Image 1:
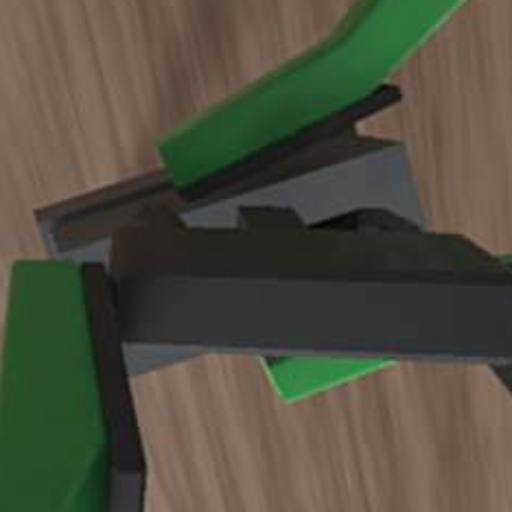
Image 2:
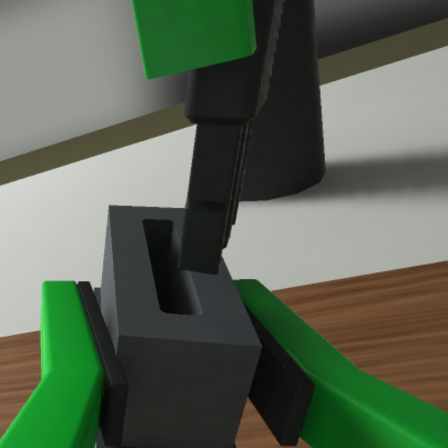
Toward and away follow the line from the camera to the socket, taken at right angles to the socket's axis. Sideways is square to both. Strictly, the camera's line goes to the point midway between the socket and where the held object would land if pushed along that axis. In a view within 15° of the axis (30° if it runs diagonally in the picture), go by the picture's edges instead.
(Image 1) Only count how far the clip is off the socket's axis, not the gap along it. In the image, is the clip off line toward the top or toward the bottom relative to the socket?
Toward the top
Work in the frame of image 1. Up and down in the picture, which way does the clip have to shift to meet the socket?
Down
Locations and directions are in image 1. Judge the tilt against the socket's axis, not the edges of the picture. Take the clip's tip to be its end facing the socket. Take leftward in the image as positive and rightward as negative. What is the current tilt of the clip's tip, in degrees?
-7.7°
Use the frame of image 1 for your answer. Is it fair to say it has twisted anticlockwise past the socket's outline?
No
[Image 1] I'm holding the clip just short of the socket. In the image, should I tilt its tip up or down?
Down
